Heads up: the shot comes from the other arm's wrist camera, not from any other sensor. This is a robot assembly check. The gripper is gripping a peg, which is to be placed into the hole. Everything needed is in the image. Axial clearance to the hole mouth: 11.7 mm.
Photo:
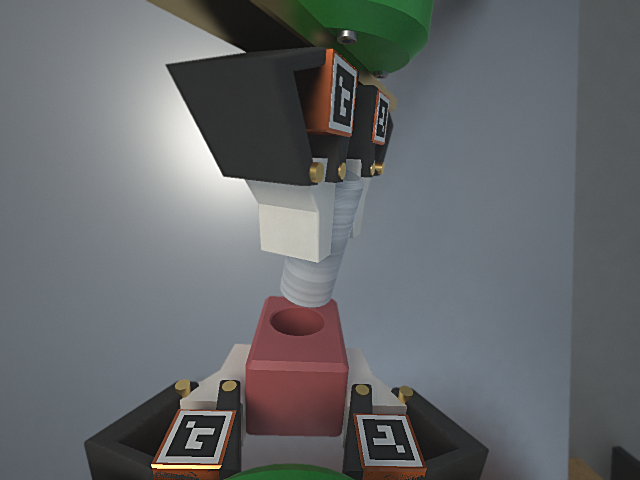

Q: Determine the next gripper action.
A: Swing the peg's rear end 8.4° left and 10.8° to the far side, pivoting on its leading end. Shift the peg 2.4 mm left. Then push it straight in.
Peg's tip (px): [305, 293]
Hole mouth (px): [297, 319]
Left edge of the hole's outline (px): [271, 318]
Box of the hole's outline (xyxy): [271, 306, 324, 334]
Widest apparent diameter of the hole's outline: 53 px
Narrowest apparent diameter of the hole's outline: 28 px
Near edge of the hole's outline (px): [296, 334]
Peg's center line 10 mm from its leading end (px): [310, 273]
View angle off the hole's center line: 58.9°
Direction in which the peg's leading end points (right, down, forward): [-0.22, 0.87, 0.44]
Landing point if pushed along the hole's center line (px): [303, 320]
